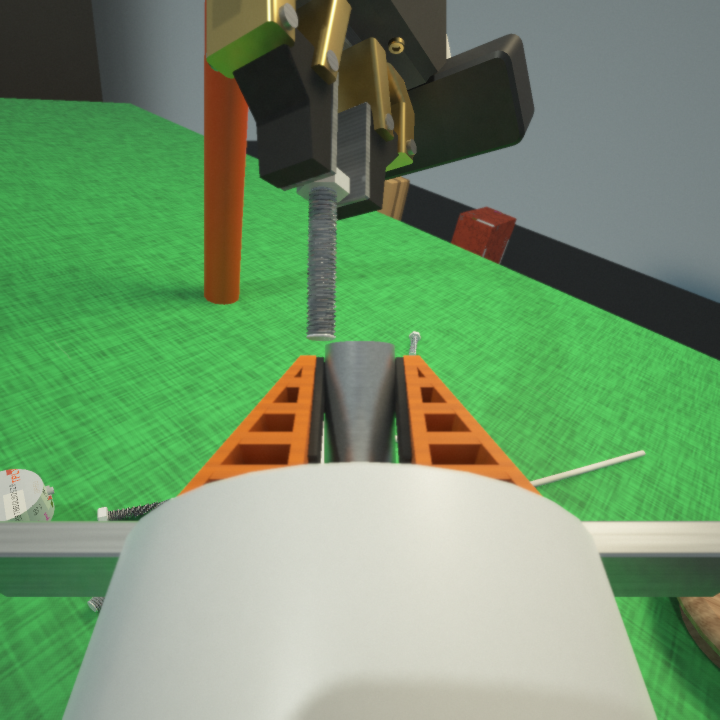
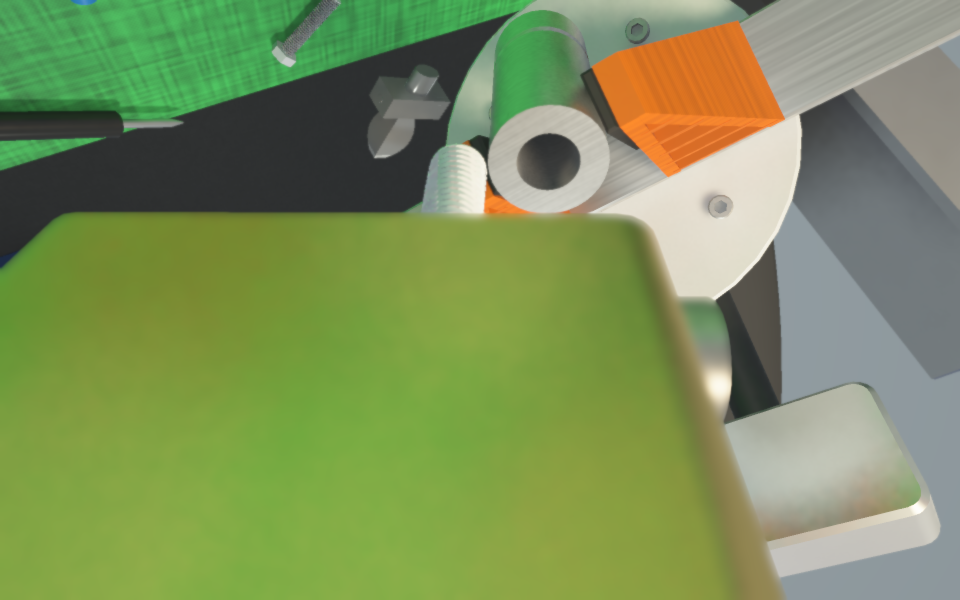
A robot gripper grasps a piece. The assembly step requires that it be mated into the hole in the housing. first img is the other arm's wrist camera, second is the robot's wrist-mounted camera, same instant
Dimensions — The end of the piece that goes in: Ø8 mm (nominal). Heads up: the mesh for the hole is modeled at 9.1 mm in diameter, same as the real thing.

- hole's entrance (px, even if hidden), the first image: (359, 346)
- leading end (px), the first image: (321, 338)
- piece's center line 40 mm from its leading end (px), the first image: (322, 194)
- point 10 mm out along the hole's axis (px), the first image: (359, 306)
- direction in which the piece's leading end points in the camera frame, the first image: [0.00, 0.99, -0.12]
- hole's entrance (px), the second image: (548, 162)
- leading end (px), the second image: (458, 168)
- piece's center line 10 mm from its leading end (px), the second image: (453, 207)
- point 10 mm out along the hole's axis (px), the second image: (551, 200)
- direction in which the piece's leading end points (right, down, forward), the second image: [0.04, -0.65, 0.76]
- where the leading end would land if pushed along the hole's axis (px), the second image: (459, 157)
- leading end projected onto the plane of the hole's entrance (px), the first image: (320, 350)

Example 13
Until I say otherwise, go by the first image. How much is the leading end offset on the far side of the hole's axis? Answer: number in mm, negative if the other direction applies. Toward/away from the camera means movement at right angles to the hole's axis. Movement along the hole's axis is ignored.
8

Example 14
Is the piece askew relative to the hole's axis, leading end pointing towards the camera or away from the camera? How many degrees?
0°

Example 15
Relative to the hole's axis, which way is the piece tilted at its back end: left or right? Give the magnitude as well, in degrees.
0°

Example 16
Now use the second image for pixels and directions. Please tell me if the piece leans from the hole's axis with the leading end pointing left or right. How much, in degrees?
0°

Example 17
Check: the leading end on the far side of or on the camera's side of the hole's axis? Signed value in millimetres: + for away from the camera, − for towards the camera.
-1

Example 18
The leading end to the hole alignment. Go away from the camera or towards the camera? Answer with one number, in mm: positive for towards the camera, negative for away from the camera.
-1
